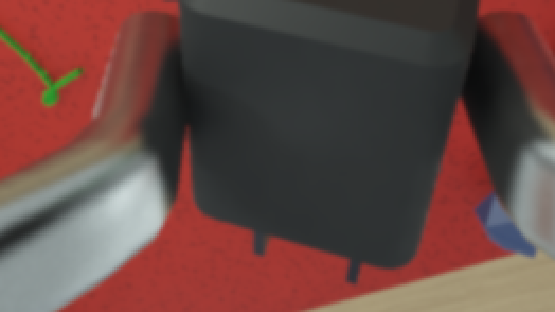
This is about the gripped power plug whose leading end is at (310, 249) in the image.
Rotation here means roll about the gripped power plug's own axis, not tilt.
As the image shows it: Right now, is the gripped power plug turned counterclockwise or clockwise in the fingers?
clockwise
